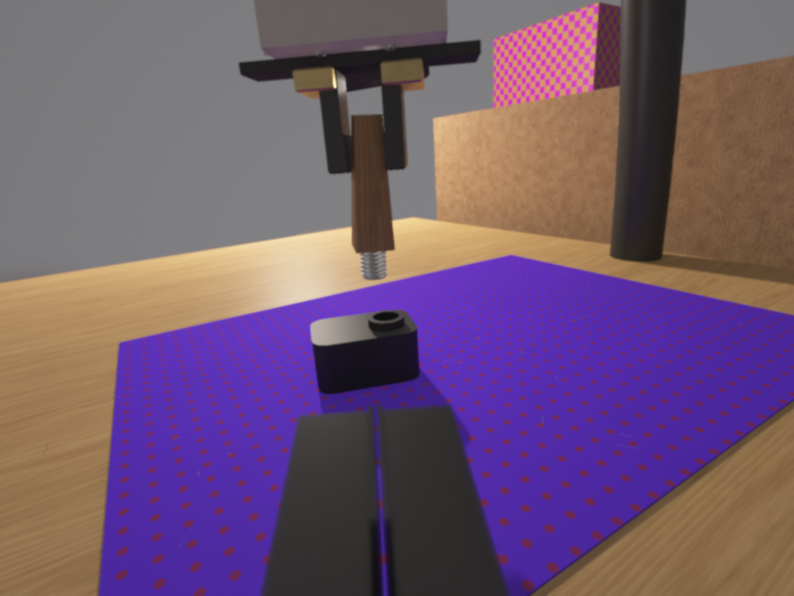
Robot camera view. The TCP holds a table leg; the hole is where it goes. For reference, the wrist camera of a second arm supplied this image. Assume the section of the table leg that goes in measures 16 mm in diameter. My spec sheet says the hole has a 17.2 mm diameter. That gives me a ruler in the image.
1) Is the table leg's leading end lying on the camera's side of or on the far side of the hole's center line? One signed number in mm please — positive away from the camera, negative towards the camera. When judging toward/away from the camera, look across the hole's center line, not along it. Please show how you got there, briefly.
Tip at [374, 276], hole at [385, 316]
Gap along the axis ≈ 28.3 mm
Pushed straight in, it lands at [377, 319]
Its miss has a component of 2.9 px towards the camera
Scale that way ≈ 0.56 px/mm
Offset = 2.9 / 0.56 = 5.2 mm
Final answer: -5.2
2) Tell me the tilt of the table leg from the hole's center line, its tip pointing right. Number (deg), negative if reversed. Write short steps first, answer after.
Tip at [374, 276]
50 mm back along its center line: [370, 191]
If it were straight, that would be at [366, 190]
The difference has a component of 3.1 px right
At about 1.78 px/mm, that's 3.1 / 1.78 = 1.7 mm
Its top leans asin(1.7 / 50) = 2° that way, so its tip points left
Final answer: -2
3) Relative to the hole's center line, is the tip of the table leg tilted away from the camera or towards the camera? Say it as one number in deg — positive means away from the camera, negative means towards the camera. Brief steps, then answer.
If it were straight, the table leg would be seen about 75° from end-on
It's seen about 70° from end-on
Its top leans 75 - 70 = 5° towards the camera, so its tip points away from the camera
Final answer: 5
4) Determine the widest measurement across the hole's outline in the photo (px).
27 px
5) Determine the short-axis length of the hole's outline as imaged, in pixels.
9 px
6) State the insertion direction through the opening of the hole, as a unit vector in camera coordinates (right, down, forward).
[0.07, 0.95, 0.31]
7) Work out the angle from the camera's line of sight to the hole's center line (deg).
70°
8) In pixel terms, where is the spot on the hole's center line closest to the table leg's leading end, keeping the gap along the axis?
[382, 273]
